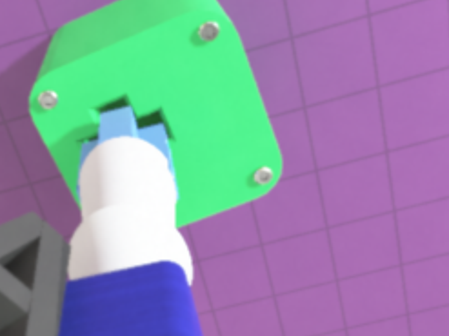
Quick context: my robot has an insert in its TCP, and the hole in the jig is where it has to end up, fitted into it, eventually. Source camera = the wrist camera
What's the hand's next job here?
Twist the insert 8.9° counterclockwise, as seen from its tail end. Then slide it straight in.
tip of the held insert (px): (126, 146)
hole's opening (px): (126, 141)
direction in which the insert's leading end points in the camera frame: [-0.01, -0.45, 0.89]
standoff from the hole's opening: 2.9 mm
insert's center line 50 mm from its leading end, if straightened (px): (128, 270)
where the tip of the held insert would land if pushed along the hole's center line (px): (126, 141)
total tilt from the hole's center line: 0.2°
